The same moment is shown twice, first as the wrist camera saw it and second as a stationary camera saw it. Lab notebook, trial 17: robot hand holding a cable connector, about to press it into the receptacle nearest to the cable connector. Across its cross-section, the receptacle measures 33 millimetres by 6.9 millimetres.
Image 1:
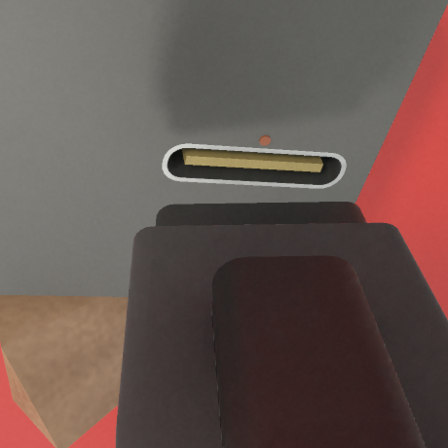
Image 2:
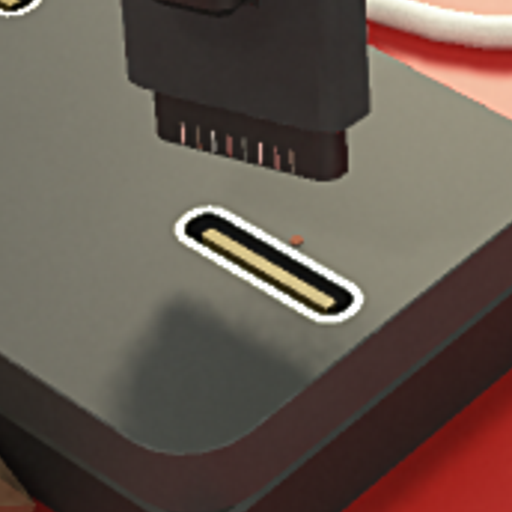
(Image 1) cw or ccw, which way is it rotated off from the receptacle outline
ccw
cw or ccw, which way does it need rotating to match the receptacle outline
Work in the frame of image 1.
cw
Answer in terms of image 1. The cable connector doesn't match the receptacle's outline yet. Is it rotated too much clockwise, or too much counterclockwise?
It's rotated too much counterclockwise.
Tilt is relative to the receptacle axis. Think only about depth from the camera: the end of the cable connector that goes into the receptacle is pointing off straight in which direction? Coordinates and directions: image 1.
Away from the camera
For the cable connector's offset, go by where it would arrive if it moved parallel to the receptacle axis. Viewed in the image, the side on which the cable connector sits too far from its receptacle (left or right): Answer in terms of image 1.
Left
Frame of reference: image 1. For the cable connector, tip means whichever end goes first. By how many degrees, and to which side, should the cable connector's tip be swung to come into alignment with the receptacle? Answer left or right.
2 degrees, left
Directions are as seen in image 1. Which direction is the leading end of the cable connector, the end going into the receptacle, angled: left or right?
right
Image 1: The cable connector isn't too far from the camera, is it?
No, it isn't.
